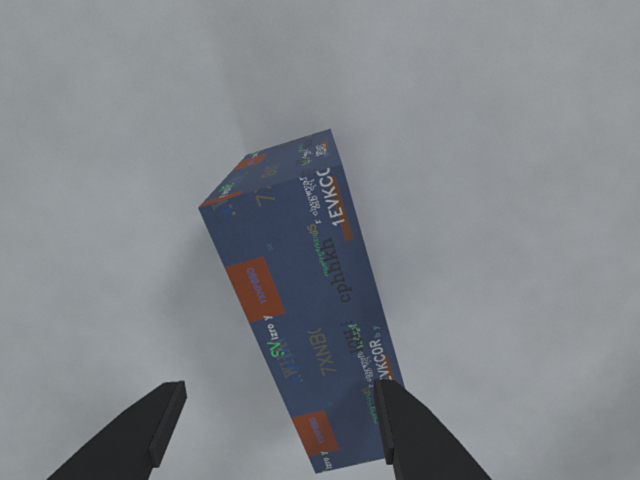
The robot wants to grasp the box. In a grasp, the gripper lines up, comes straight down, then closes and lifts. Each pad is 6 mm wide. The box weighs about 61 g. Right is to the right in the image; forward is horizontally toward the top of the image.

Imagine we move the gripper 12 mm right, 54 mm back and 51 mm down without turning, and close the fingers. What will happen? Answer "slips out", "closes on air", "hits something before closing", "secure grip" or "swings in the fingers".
closes on air
